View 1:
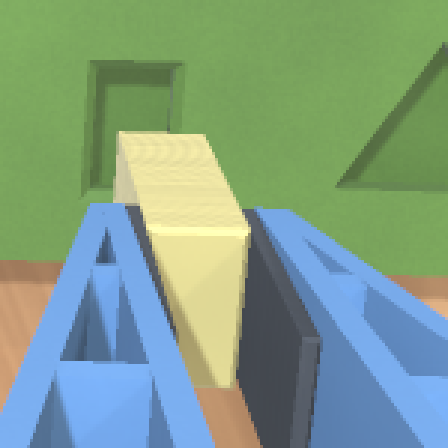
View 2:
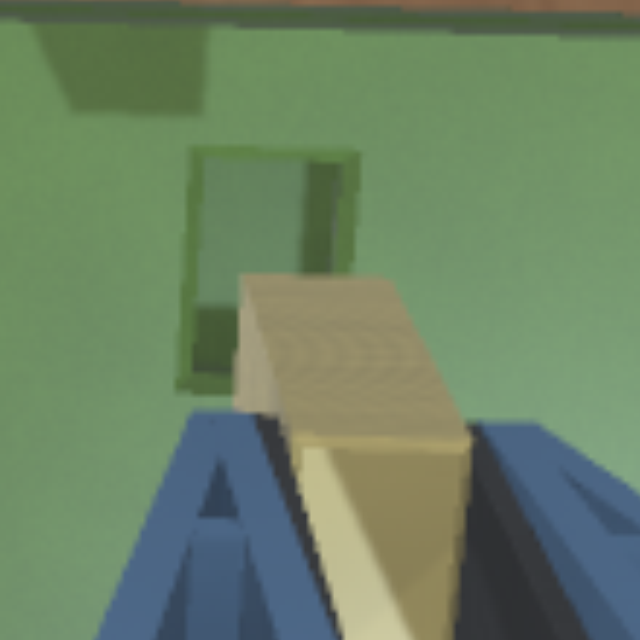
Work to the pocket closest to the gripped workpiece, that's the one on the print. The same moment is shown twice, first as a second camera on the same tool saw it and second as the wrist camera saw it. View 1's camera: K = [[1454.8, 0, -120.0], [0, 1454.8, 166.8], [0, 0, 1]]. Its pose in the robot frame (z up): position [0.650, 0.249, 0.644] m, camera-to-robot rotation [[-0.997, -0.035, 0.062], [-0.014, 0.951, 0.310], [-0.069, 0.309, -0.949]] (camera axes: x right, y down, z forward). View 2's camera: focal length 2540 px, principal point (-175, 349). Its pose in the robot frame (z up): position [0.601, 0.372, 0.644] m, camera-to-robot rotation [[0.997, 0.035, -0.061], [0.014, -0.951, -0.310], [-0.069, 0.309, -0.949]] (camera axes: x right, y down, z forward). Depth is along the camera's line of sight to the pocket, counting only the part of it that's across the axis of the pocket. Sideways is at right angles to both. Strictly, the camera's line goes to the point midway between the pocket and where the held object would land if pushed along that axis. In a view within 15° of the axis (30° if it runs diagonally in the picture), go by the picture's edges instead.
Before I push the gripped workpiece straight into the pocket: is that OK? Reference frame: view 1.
Yes. It's lined up and straight, so push it straight in.
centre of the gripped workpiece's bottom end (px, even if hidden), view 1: (155, 200)
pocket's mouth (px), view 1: (132, 132)
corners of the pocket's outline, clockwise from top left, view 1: (97, 68), (176, 71), (166, 195), (89, 192)
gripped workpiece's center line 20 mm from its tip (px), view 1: (174, 257)
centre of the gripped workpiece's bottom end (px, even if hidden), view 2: (306, 393)
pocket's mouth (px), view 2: (267, 273)
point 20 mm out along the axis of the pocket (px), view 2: (291, 345)
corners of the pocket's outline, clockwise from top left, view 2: (206, 162), (343, 166), (326, 383), (192, 378)
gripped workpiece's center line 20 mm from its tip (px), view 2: (339, 490)
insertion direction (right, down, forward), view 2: [0.07, -0.31, 0.95]
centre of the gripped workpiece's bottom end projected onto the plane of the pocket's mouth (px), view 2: (266, 275)
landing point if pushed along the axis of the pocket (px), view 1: (132, 131)
